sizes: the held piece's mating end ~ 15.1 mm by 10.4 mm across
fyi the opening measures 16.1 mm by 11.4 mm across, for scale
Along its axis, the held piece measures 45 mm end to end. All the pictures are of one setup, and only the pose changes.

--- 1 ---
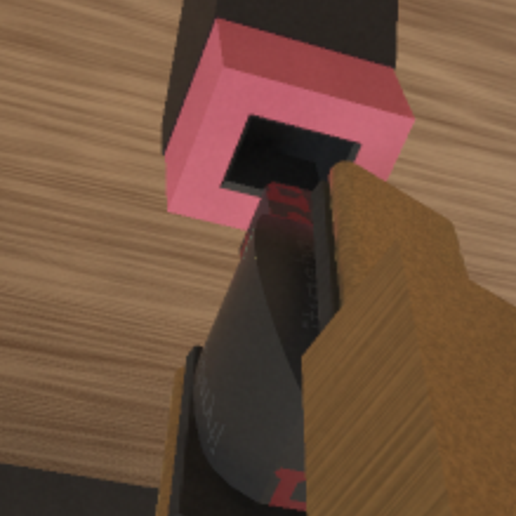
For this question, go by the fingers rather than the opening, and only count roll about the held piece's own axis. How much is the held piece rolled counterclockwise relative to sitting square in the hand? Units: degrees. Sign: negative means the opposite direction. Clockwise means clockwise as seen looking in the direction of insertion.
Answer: 14
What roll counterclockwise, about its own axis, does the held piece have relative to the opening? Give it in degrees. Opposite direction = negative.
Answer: 0
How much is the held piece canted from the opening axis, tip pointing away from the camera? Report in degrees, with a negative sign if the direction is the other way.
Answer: 0

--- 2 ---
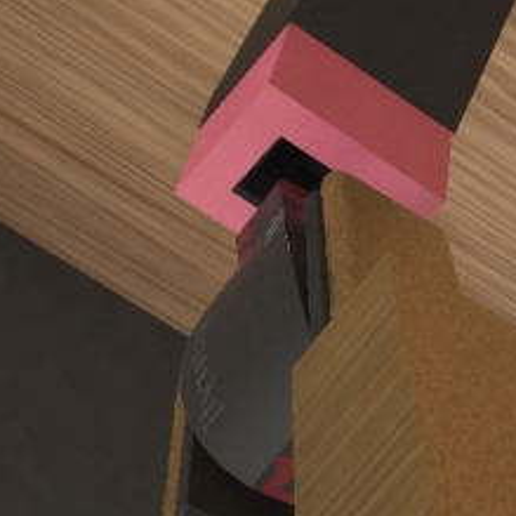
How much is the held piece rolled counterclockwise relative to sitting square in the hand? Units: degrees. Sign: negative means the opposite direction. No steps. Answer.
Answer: 0
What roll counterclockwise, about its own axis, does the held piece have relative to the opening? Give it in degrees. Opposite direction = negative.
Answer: 0
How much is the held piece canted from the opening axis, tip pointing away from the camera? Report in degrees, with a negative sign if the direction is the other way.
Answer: 9
